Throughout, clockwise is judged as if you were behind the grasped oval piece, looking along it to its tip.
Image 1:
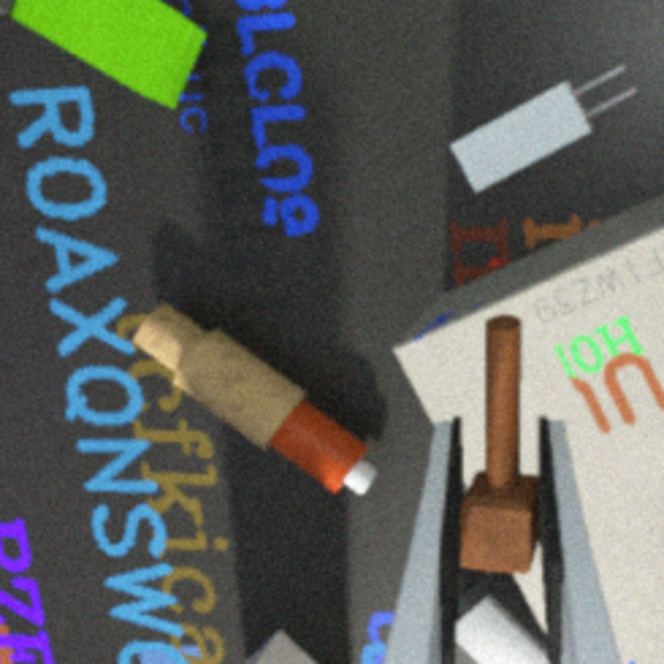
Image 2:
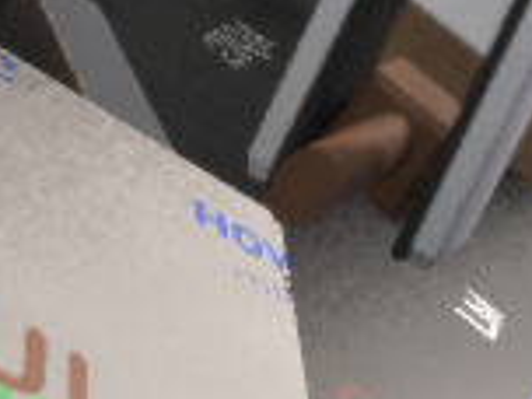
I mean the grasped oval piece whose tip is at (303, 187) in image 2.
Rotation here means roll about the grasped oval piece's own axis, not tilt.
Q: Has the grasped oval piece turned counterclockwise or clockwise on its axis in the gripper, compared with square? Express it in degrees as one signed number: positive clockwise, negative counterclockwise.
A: -11.4
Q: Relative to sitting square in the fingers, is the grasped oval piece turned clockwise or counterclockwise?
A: Counterclockwise
